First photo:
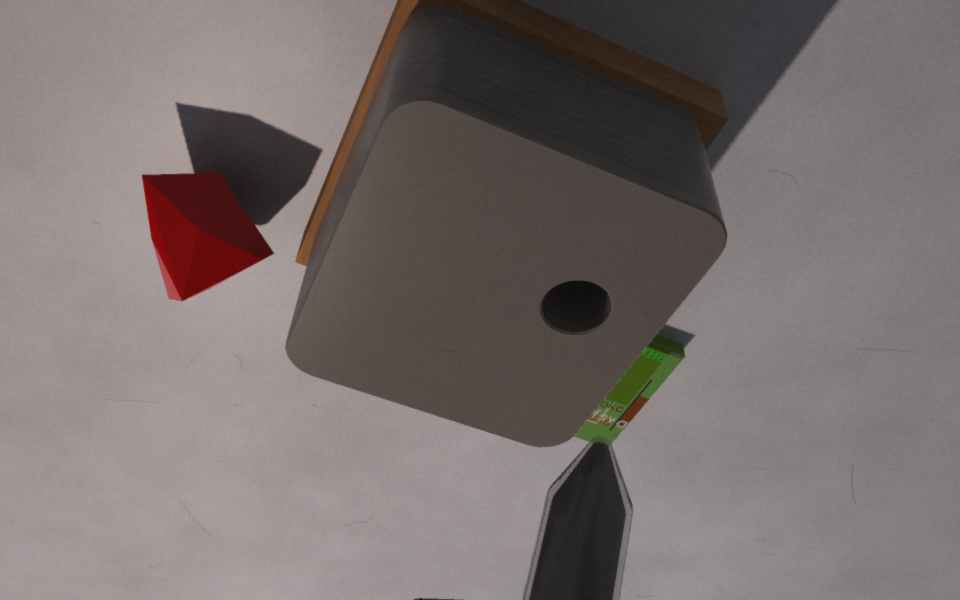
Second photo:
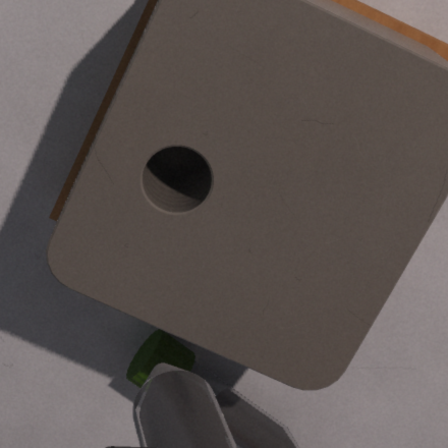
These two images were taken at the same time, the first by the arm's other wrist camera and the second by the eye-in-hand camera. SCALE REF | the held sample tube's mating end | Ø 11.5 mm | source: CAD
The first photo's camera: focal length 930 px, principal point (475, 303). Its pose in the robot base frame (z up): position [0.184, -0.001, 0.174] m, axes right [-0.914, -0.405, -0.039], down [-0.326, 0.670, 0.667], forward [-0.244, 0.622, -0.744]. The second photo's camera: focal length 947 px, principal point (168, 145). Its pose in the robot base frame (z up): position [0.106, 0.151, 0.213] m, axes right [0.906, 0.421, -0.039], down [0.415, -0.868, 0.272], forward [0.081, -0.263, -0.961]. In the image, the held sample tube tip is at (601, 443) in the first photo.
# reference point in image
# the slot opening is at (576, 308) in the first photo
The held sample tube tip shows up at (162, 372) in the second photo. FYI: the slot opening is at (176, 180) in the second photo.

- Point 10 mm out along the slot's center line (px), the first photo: (579, 346)
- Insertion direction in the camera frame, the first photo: [0.04, -0.67, 0.74]
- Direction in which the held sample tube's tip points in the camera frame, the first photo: [0.25, -0.66, 0.71]
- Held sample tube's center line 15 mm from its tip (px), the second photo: (180, 427)
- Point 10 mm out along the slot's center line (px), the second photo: (175, 197)
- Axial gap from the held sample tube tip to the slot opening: 44 mm
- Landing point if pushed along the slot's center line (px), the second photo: (172, 254)
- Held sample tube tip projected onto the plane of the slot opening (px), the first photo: (585, 245)

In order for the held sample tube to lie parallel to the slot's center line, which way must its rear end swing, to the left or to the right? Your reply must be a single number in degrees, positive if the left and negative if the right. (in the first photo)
-12

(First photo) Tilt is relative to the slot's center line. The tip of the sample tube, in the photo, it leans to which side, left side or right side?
right

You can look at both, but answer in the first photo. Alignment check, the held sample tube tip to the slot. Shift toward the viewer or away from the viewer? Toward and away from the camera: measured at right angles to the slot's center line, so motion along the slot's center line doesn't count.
Away

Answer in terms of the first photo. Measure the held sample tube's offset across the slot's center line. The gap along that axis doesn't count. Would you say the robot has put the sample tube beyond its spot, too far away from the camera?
No
